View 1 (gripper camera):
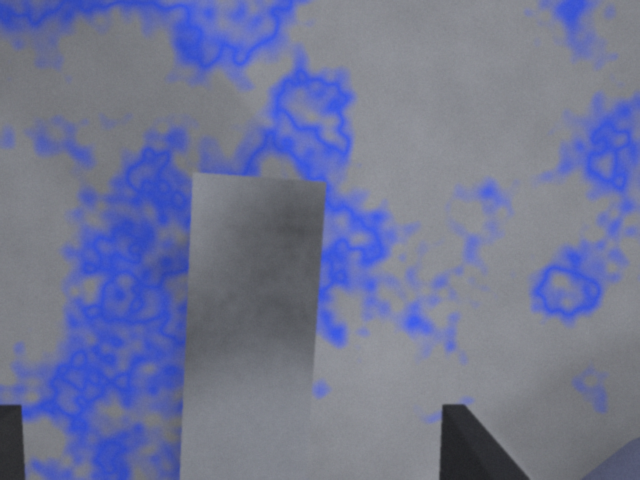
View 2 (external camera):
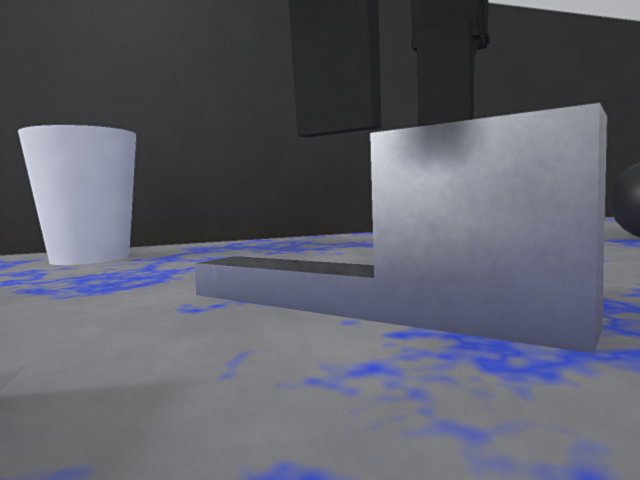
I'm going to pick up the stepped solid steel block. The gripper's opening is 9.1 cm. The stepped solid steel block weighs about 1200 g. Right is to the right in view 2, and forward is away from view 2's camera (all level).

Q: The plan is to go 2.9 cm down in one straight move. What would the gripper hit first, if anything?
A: Nothing
